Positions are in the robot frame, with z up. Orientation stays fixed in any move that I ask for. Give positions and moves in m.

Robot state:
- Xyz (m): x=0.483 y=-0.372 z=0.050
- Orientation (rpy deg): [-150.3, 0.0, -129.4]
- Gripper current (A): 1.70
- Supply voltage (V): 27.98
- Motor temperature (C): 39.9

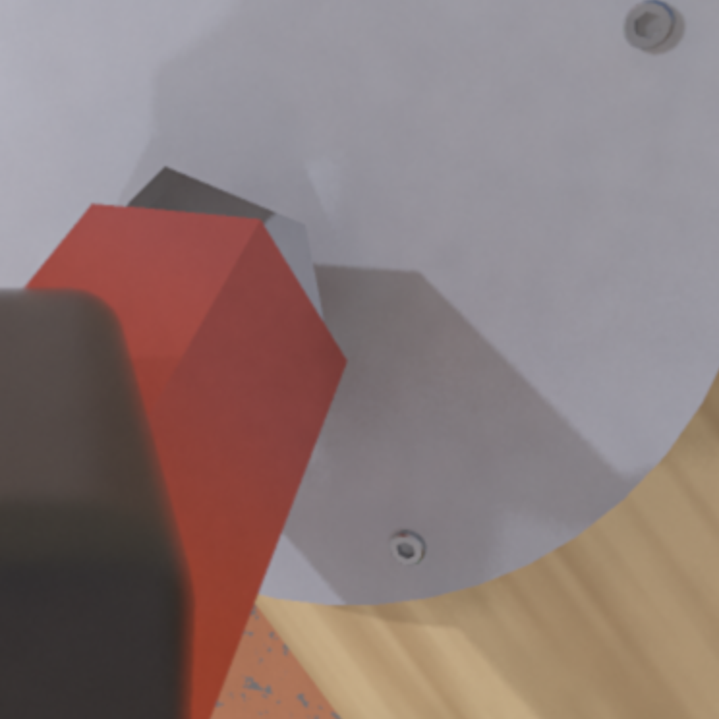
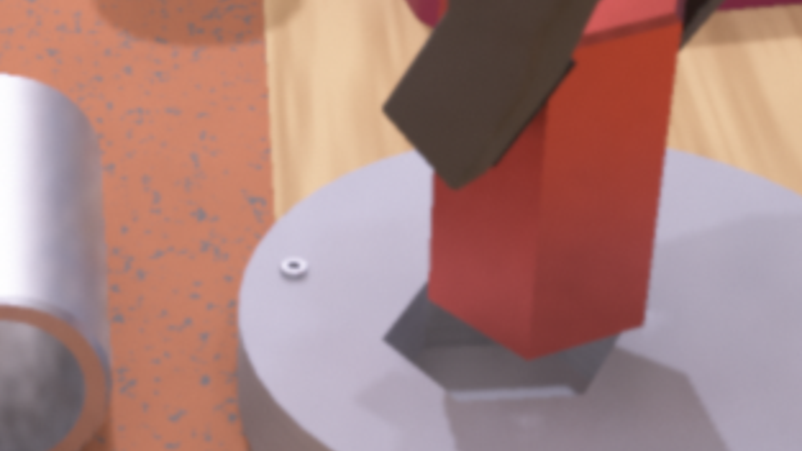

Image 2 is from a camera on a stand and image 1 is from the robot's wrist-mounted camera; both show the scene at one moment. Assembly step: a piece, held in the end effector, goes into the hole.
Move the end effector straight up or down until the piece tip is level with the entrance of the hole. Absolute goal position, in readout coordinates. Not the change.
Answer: x=0.483 y=-0.372 z=0.037
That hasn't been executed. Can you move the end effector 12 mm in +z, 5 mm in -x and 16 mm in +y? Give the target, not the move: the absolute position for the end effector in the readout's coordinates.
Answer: x=0.478 y=-0.356 z=0.062
